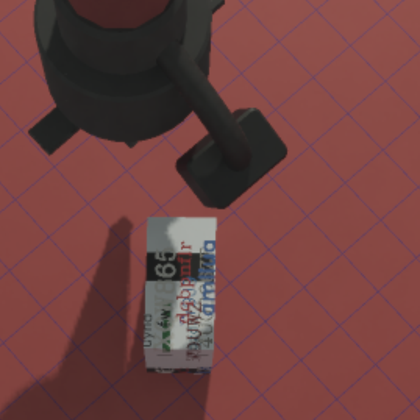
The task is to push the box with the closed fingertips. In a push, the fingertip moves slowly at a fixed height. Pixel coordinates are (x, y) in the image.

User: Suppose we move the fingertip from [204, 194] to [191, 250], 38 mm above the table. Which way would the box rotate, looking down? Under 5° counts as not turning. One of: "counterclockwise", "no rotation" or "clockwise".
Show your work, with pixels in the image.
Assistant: In the image, it goes mostly down.
The center of mass is at [180, 298].
The push's line passes through the center of mass.
Pushing down, through the center of mass, slides it with almost no turn.
Answer: no rotation
